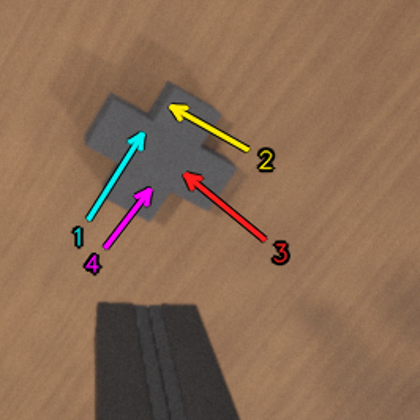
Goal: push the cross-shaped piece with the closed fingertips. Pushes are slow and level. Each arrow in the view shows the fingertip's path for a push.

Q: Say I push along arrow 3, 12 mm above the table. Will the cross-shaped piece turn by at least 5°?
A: No.
